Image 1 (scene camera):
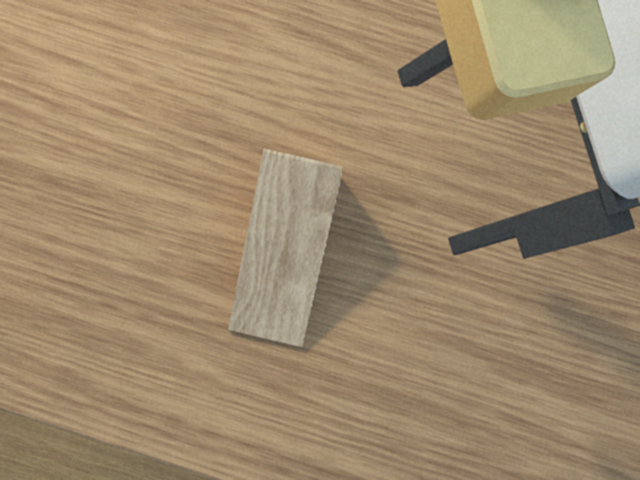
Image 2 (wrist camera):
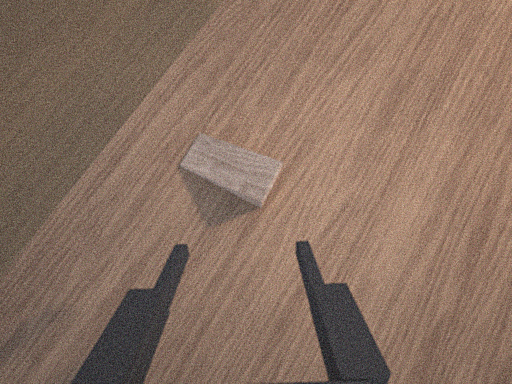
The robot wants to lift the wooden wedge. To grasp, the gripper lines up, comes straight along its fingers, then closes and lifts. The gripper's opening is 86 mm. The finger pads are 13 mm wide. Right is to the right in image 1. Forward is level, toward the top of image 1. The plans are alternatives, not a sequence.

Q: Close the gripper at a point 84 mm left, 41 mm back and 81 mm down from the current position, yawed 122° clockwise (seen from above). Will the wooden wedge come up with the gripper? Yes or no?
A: Yes

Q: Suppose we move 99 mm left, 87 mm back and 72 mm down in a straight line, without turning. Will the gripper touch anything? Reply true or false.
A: true

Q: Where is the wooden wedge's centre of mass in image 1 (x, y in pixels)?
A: (290, 226)

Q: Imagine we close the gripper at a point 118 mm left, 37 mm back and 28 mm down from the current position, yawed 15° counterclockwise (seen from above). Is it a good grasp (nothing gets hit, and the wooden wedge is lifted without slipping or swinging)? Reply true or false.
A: false

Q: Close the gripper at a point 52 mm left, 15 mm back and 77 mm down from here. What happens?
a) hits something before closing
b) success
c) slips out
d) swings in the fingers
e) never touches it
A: c

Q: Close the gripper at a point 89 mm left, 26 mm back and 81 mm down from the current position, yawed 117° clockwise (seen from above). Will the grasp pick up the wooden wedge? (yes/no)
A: yes

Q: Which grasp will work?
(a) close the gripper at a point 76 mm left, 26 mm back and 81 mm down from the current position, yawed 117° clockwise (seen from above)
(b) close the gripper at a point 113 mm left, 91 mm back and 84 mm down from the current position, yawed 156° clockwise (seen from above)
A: (a)

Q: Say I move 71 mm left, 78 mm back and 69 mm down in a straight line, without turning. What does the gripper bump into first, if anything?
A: The wooden wedge

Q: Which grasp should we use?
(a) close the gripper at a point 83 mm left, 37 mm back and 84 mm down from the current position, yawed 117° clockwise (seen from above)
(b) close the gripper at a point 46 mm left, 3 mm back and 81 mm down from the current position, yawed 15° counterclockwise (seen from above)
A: (a)

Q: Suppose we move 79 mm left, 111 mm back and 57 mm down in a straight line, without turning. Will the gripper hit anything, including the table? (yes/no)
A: no

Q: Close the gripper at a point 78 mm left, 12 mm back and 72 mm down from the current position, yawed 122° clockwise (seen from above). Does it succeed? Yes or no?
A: Yes

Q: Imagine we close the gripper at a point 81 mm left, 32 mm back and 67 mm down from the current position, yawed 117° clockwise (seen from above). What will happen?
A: It's held firmly, and lifts cleanly.

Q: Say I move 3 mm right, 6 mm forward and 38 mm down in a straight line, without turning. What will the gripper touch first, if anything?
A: Nothing
